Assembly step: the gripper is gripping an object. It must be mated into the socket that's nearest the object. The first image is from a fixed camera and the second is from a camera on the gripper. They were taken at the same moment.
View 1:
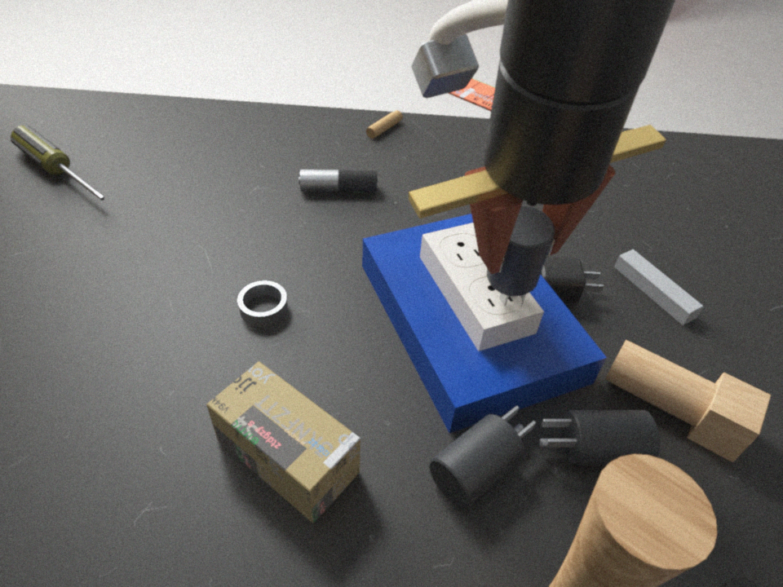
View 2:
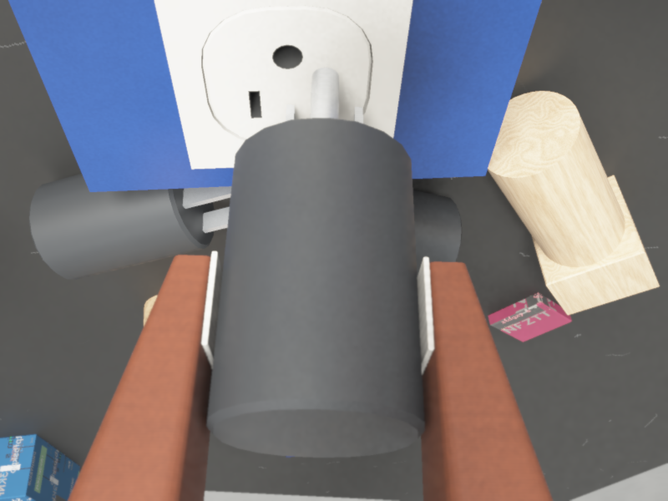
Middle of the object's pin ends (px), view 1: (507, 292)
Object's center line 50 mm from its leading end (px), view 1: (522, 239)
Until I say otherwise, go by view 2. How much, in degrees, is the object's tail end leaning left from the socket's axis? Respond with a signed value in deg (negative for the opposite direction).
5
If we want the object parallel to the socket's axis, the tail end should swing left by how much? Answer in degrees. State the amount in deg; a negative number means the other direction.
-5
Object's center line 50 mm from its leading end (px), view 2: (318, 357)
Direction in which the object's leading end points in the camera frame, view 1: [0.00, 0.60, 0.80]
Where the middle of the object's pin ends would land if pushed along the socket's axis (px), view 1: (507, 294)
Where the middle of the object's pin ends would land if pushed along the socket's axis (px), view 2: (324, 91)
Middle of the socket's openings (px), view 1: (496, 294)
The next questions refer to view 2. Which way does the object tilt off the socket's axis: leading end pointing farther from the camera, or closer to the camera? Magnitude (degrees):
Closer, 5°
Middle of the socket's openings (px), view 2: (288, 82)
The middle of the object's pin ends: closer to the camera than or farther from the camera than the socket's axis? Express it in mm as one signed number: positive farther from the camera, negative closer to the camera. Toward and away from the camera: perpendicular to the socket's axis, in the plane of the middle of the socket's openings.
3
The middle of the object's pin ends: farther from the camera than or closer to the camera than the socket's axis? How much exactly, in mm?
Farther, 3 mm
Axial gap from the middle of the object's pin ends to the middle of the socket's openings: 2 mm
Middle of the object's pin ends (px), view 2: (325, 97)
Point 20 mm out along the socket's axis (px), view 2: (293, 166)
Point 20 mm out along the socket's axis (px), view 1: (502, 271)
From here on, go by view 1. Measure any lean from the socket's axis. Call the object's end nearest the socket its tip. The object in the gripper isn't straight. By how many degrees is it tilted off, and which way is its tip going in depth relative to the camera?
8°, tip away from the camera
